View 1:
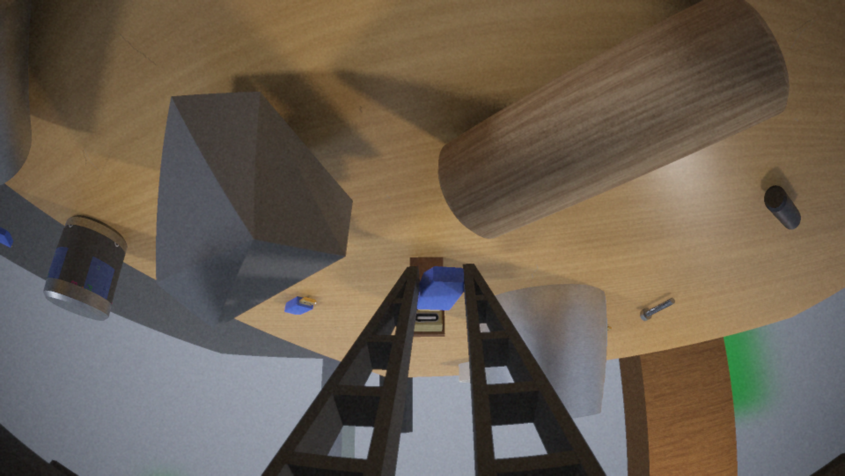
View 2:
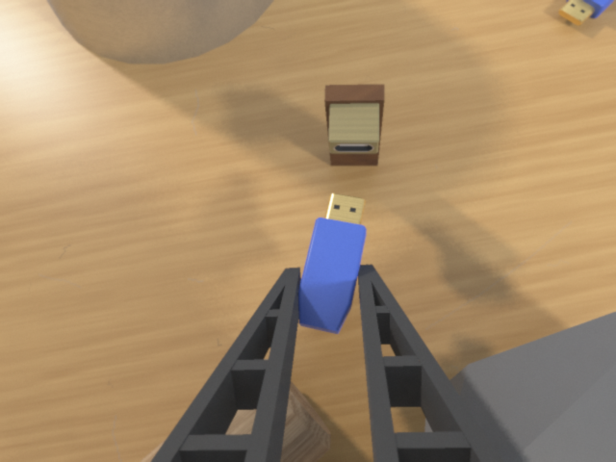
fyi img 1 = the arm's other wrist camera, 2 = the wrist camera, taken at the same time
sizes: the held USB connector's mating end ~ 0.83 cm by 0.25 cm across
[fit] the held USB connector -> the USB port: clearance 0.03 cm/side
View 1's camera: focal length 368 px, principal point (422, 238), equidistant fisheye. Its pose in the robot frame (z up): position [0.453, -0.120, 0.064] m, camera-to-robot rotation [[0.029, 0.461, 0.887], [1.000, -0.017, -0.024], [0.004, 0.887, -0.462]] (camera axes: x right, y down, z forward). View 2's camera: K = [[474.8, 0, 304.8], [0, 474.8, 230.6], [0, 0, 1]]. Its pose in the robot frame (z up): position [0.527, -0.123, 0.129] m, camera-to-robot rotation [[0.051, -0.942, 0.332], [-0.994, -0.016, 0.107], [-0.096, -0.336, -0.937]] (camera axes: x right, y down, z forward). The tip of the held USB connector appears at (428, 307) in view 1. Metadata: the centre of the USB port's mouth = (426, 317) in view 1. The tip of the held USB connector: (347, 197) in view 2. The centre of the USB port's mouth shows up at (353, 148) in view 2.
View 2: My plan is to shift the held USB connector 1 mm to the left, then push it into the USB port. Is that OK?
Not yet. That move goes the wrong way. Swing the held USB connector's rear end 10° to the right, pivoting on its leading end. Move the held USB connector 1 mm to the right. Then push it straight in.
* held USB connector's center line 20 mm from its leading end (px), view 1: (440, 287)
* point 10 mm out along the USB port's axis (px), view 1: (425, 309)
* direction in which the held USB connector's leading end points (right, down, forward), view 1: [-0.15, 0.45, 0.88]
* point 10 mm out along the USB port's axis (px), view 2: (352, 186)
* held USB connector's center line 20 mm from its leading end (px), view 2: (329, 281)
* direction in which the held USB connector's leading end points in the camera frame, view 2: [0.23, -0.92, 0.31]
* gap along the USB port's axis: 13 mm
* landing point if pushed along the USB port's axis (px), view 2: (349, 147)
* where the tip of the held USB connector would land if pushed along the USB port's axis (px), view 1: (429, 317)

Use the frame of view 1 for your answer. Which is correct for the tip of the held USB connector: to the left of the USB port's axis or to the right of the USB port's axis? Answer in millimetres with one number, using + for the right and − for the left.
+1
